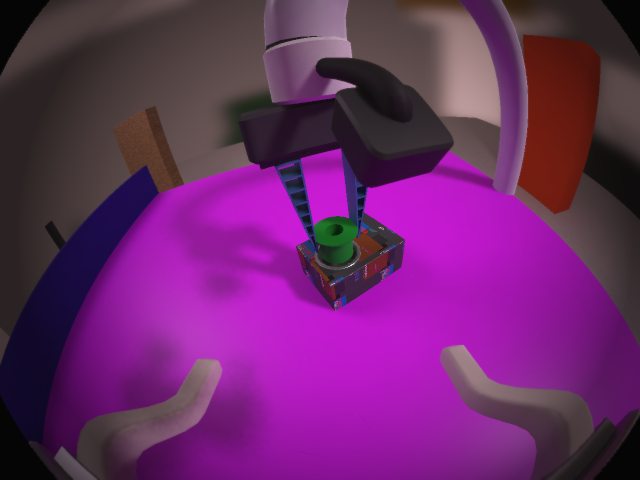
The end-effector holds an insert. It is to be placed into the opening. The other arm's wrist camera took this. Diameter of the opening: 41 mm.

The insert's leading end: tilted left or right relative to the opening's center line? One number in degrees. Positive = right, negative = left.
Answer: 0
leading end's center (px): [337, 251]
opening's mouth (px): [337, 252]
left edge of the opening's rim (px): [319, 254]
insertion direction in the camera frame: [0.13, 0.77, 0.63]
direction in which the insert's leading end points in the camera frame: [0.13, 0.77, 0.63]
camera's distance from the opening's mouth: 25.0 cm
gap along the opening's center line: 0 mm
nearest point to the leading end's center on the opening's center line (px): [337, 251]
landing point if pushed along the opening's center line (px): [337, 252]
